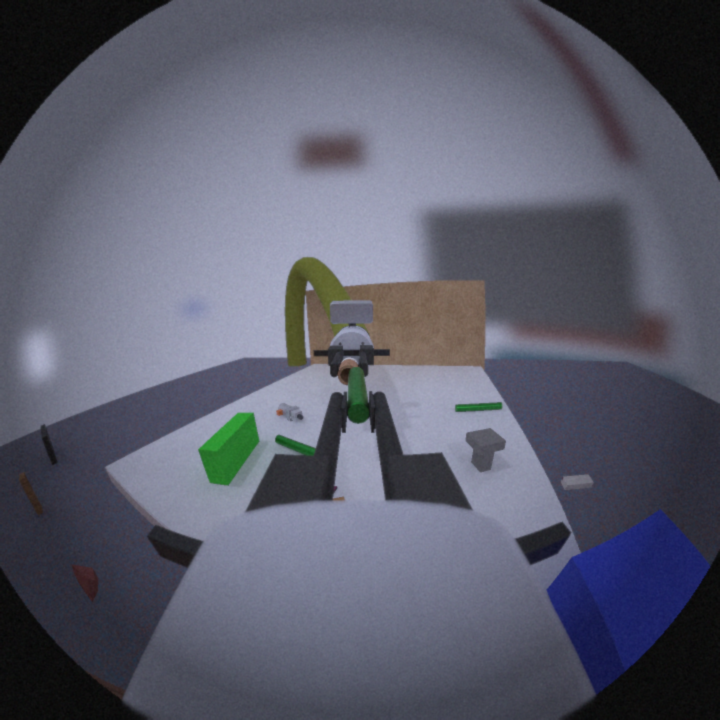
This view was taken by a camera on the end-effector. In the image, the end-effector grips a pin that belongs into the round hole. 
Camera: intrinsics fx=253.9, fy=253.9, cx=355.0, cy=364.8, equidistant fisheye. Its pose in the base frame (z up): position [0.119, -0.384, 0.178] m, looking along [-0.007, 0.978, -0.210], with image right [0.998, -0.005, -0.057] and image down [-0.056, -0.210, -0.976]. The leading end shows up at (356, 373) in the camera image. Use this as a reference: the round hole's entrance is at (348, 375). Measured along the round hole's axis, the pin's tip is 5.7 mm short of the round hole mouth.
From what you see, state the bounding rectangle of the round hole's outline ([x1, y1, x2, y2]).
[340, 368, 355, 382]
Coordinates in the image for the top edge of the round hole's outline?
(348, 368)
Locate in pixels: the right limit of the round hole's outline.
(355, 375)
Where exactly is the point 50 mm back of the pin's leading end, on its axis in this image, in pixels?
(357, 391)
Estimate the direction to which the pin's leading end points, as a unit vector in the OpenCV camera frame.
[-0.01, -0.22, 0.97]
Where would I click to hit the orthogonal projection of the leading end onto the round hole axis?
(347, 376)
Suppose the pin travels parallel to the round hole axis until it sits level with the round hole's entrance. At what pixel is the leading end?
(356, 372)
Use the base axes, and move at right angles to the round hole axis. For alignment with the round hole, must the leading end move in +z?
No
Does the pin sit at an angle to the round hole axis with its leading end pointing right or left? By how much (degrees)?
Left, 1°
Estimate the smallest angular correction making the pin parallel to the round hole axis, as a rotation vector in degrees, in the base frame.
[-1, 0, -1]
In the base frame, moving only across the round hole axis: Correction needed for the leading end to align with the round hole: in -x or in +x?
-x
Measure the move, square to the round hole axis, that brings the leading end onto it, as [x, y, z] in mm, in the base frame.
[-7.8, 0.1, -2.4]
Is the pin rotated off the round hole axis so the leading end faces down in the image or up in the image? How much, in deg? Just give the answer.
Up, 1°
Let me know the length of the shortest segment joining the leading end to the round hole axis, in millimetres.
8 mm
